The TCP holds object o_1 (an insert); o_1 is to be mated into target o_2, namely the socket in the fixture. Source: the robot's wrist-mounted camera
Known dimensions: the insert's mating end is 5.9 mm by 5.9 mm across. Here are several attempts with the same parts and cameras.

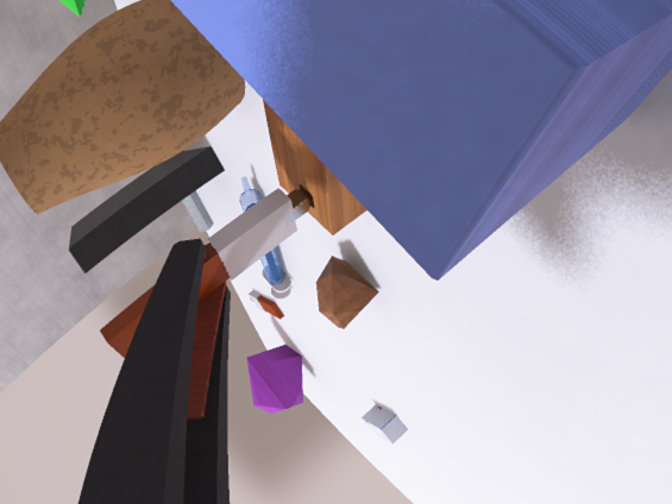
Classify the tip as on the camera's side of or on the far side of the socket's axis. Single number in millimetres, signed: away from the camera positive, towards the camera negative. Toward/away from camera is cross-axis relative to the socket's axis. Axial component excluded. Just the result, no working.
0
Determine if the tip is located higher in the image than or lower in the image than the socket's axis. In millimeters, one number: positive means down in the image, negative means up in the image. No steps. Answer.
0
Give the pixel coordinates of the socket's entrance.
x=306, y=196
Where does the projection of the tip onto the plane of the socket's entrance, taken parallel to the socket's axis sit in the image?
x=307, y=196
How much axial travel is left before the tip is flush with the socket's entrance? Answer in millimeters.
0 mm

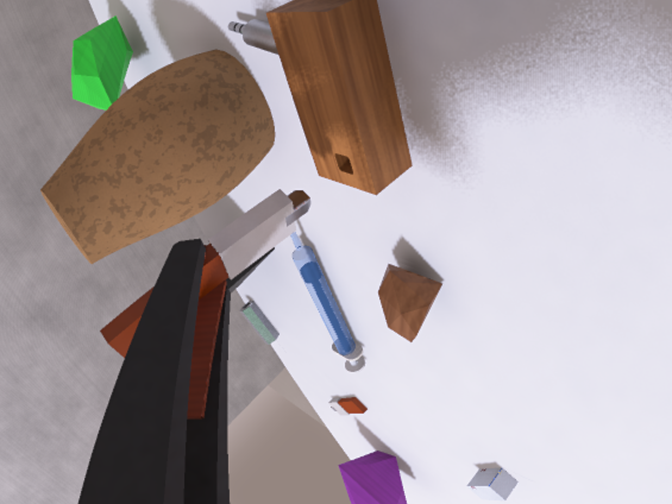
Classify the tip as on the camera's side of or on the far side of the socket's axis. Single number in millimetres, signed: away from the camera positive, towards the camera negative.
1
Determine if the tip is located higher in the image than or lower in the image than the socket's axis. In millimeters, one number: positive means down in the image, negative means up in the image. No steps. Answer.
1
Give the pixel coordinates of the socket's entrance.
x=344, y=163
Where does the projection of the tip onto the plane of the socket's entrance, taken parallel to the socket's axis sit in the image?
x=344, y=168
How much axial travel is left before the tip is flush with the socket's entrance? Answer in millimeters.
16 mm

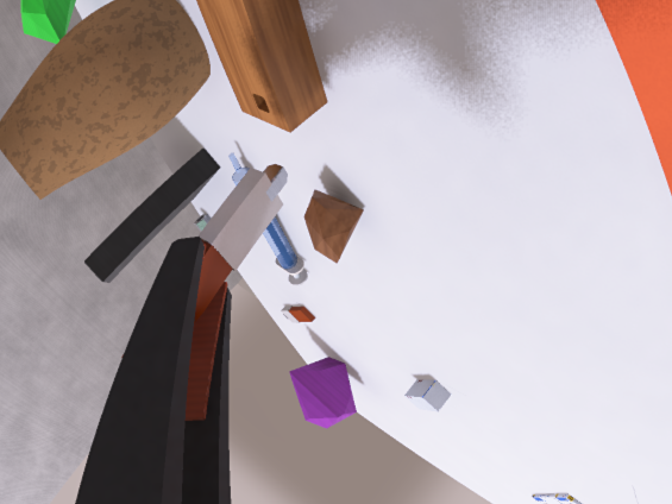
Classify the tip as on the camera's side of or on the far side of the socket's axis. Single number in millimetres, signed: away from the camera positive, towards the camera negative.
-12
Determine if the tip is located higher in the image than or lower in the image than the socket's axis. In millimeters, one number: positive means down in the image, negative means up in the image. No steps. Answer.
20
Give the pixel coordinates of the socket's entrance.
x=261, y=103
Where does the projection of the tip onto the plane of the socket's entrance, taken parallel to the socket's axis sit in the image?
x=312, y=141
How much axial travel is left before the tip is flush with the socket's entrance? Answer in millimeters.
13 mm

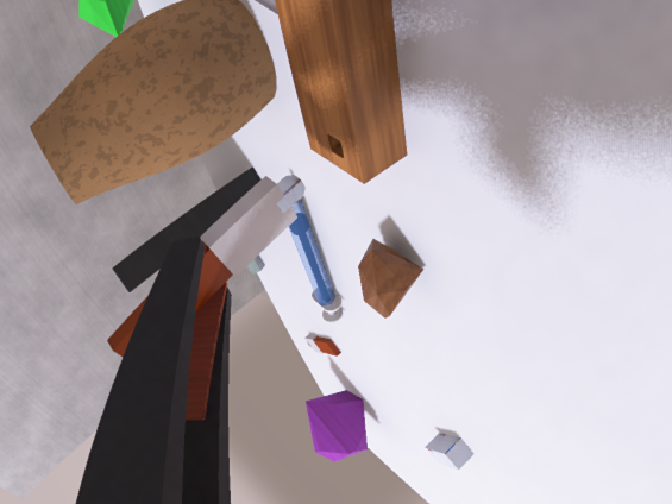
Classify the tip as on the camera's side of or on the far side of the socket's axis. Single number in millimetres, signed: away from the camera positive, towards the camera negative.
2
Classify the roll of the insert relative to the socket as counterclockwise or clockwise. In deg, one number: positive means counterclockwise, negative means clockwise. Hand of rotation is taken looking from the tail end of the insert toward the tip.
0.0
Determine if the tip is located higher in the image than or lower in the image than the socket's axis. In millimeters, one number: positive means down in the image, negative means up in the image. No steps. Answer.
3
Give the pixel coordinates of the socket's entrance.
x=335, y=146
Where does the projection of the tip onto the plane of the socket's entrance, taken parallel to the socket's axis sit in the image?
x=338, y=155
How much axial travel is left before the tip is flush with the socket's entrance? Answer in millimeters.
14 mm

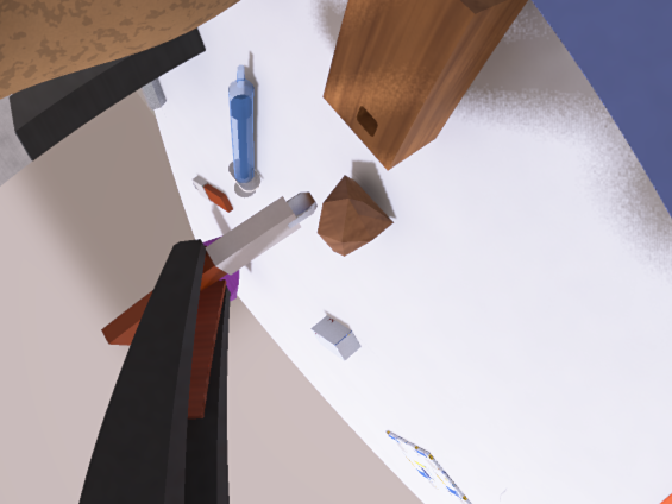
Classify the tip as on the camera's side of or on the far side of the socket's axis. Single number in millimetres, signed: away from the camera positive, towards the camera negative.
25
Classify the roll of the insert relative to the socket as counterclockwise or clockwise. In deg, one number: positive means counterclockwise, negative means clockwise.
1.1
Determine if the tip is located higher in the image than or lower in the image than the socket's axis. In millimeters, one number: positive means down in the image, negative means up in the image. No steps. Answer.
9
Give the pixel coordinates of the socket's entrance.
x=366, y=121
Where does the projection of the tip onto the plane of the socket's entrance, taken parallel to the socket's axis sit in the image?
x=349, y=174
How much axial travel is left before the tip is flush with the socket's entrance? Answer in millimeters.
13 mm

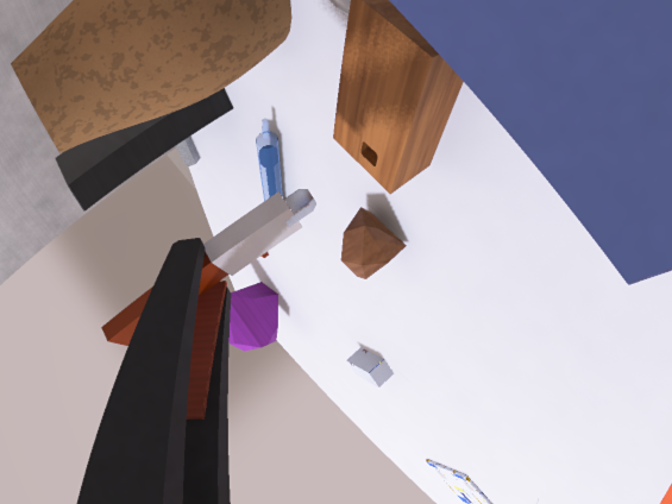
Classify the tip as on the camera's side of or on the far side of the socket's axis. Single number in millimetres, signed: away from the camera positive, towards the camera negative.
-2
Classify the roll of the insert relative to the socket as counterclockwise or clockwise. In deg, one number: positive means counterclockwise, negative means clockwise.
1.0
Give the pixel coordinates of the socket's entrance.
x=369, y=154
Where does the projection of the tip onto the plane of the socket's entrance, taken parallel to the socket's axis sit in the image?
x=372, y=154
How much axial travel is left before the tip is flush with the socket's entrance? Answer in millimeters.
22 mm

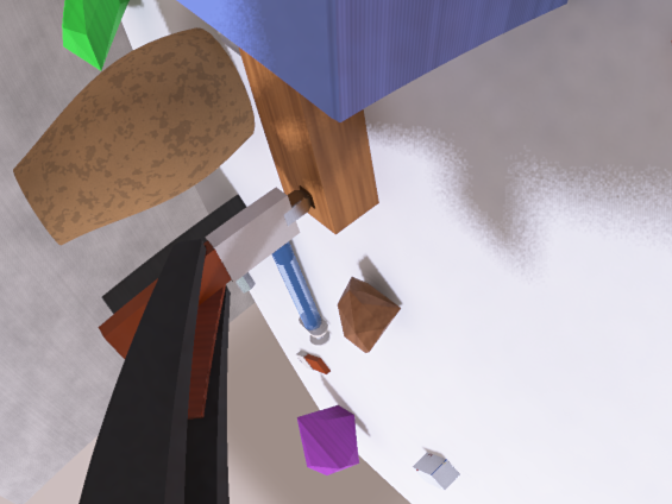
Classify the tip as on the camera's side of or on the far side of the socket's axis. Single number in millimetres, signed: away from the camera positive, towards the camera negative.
0
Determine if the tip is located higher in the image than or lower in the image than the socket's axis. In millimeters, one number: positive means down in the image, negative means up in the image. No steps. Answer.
0
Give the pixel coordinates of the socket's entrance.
x=307, y=197
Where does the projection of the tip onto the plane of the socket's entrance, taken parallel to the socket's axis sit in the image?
x=307, y=197
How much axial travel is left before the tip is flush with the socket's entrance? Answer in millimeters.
0 mm

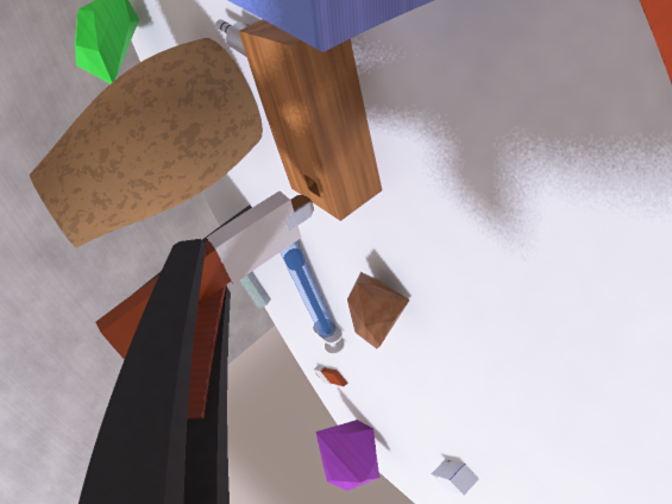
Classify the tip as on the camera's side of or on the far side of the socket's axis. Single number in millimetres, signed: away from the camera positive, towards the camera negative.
-4
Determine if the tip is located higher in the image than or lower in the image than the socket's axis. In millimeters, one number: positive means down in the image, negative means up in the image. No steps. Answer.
4
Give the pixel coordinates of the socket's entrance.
x=312, y=185
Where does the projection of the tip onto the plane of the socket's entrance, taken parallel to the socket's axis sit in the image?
x=322, y=193
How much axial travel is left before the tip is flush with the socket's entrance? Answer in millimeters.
5 mm
